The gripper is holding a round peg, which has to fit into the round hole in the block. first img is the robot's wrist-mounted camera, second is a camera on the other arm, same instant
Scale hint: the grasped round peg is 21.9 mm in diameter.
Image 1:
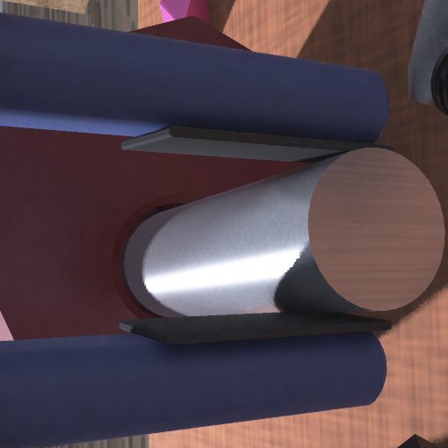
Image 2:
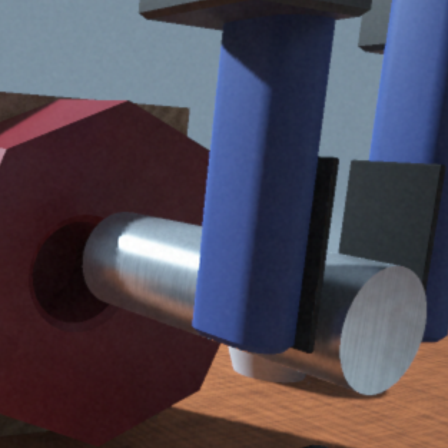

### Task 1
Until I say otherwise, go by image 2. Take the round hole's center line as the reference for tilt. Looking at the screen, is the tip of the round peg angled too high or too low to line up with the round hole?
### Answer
Too low
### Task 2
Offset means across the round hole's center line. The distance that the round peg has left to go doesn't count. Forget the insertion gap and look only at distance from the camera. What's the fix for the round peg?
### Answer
Move it away from the camera.
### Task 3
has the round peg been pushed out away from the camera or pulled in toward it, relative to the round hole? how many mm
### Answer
pulled in toward the camera, 1.8 mm
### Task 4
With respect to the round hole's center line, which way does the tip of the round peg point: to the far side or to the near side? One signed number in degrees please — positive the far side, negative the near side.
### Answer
-5.3
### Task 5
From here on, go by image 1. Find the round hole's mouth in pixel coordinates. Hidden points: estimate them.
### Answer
[182, 262]
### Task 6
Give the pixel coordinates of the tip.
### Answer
[180, 264]
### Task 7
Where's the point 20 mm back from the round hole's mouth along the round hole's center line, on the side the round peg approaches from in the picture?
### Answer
[219, 265]
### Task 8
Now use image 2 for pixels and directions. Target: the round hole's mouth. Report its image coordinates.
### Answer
[82, 274]
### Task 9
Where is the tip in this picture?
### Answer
[120, 258]
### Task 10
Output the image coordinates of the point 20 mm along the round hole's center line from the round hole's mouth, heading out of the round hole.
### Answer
[124, 290]
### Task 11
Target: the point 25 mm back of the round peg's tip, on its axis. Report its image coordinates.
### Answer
[192, 278]
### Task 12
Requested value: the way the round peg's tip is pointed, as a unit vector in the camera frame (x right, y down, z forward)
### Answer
[-0.52, -0.23, 0.82]
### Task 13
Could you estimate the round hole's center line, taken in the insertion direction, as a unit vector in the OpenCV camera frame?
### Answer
[-0.44, -0.24, 0.87]
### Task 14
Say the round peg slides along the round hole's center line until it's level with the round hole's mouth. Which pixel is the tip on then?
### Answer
[85, 247]
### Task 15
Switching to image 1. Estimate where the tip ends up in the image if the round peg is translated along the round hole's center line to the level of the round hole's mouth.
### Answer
[150, 261]
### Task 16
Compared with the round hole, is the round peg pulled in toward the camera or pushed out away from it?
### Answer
Pulled in
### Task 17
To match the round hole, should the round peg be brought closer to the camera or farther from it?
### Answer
Farther
